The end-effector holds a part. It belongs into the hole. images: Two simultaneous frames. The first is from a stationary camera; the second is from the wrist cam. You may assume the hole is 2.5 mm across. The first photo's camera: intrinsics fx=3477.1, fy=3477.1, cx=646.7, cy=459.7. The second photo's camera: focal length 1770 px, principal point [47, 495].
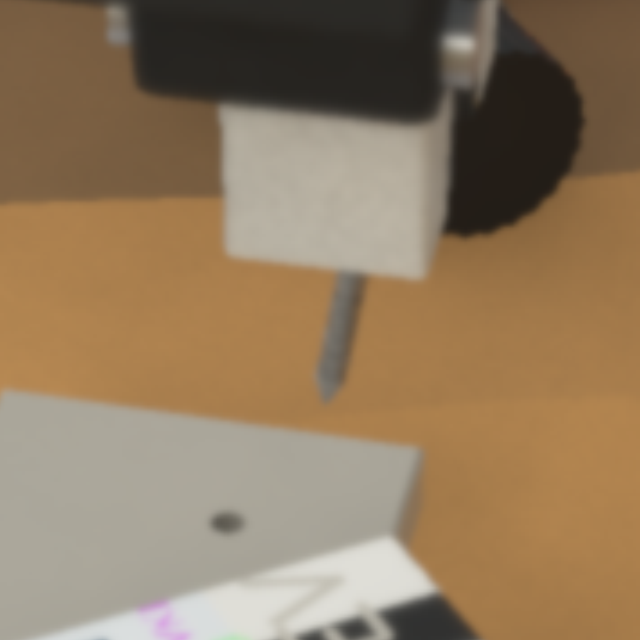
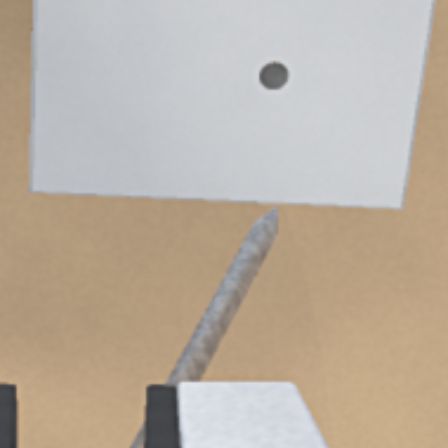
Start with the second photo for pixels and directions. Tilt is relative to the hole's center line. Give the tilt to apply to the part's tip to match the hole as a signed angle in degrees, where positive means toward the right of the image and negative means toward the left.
-21°
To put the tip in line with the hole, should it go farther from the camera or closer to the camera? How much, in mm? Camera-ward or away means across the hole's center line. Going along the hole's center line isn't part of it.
Closer, 6.7 mm
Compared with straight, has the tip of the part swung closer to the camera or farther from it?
closer
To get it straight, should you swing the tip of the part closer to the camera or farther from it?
farther
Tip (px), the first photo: [325, 402]
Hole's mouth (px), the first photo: [227, 522]
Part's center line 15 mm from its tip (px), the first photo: [351, 278]
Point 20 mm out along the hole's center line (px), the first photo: [230, 291]
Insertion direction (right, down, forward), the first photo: [-0.08, 0.81, 0.58]
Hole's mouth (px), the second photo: [274, 76]
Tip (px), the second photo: [276, 208]
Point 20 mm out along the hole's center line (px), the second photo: [289, 174]
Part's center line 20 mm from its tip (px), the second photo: [198, 353]
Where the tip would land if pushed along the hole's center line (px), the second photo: [268, 150]
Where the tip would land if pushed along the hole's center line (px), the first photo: [321, 534]
